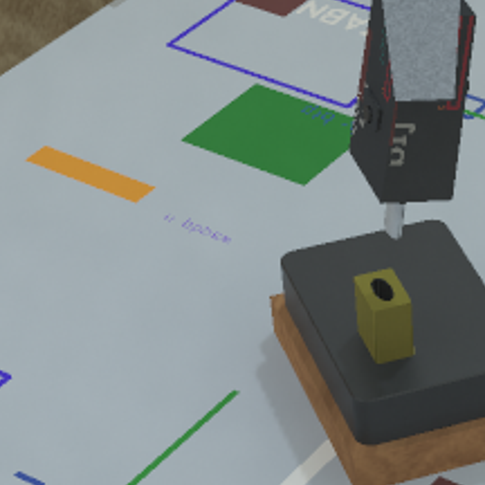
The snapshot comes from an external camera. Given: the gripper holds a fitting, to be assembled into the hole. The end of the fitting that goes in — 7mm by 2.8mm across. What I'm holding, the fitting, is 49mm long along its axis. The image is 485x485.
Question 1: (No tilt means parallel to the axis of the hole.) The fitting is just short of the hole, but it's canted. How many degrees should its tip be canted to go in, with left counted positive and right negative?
-10.3°
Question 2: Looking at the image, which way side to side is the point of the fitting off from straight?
Left
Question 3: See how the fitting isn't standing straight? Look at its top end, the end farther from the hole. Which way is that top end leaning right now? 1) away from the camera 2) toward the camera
1
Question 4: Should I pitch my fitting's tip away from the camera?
Yes.
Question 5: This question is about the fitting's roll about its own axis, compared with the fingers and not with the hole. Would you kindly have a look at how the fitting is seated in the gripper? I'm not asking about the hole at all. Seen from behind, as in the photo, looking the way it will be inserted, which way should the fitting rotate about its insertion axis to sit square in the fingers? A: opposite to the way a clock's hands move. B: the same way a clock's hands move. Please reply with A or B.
B
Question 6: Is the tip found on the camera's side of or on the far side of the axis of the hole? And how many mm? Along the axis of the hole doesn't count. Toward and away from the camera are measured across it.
0.9 mm to the far side
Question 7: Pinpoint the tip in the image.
(392, 231)
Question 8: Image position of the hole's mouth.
(382, 289)
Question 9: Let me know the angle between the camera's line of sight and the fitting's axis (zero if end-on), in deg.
59.4
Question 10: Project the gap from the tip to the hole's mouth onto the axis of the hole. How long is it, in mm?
13.1 mm
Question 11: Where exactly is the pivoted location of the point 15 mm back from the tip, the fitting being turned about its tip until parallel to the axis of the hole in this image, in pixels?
(388, 164)
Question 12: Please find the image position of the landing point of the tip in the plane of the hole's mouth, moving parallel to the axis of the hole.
(395, 286)
